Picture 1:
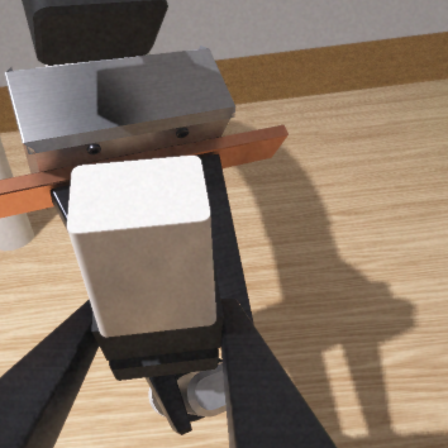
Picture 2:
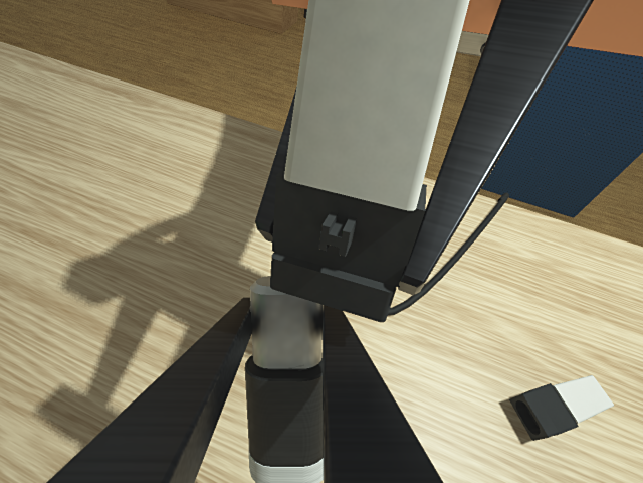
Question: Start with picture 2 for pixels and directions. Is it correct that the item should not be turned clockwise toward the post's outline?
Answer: Yes
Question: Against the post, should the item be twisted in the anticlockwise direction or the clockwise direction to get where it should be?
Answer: anticlockwise
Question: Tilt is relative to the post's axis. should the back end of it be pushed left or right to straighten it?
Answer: left
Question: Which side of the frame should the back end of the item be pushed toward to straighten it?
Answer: Left
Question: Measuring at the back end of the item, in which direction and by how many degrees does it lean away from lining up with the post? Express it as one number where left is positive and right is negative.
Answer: -6°
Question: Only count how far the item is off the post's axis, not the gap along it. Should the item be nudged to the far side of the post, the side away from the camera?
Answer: Yes
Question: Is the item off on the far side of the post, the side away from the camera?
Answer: No
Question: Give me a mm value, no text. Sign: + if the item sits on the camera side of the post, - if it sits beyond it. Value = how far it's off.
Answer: 19.1
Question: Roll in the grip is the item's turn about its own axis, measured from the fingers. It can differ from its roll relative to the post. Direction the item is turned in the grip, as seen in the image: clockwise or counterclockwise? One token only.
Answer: counterclockwise
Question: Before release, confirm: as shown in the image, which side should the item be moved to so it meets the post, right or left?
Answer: Left
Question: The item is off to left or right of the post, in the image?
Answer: Right
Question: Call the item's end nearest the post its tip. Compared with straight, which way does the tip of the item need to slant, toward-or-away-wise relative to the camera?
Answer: Toward the camera
